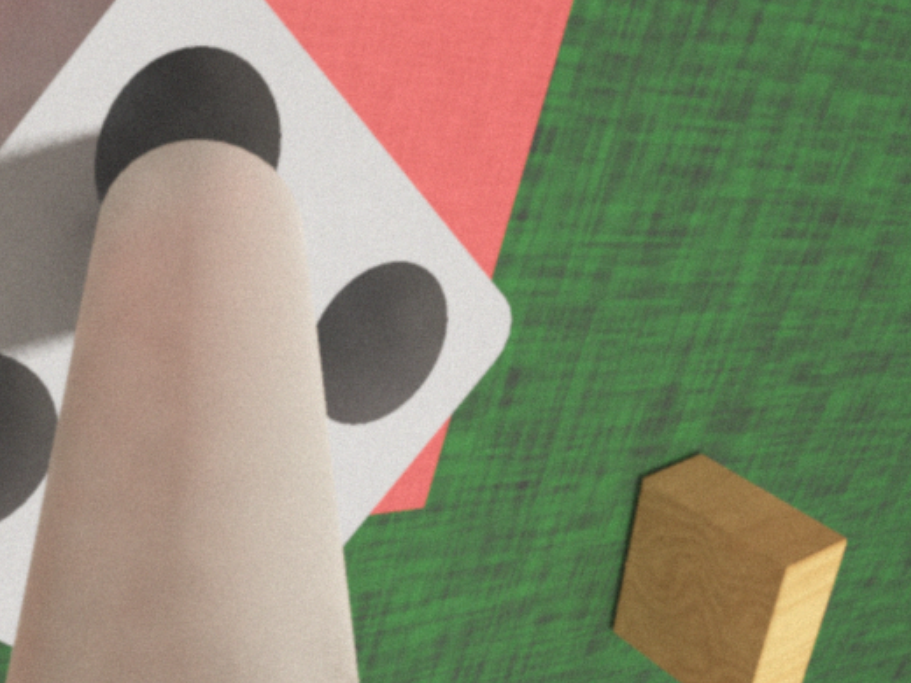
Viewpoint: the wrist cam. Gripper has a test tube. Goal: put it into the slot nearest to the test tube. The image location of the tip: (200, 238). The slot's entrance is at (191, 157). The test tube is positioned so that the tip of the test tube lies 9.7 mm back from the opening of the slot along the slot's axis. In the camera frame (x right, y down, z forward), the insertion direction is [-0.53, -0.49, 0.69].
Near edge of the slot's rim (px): (111, 104)
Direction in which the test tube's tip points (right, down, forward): [-0.02, -0.60, 0.80]
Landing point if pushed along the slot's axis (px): (164, 214)
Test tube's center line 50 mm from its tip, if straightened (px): (447, 402)
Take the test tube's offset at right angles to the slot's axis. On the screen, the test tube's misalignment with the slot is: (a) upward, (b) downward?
(b) downward
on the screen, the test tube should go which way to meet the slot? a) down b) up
b
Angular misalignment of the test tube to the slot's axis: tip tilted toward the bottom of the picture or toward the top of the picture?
Up
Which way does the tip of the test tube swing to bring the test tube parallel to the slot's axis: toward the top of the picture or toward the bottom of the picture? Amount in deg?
Down, 20°
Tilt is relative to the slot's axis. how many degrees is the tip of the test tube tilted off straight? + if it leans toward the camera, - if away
-24°
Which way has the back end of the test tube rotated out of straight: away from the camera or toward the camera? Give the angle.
Toward the camera, 24°
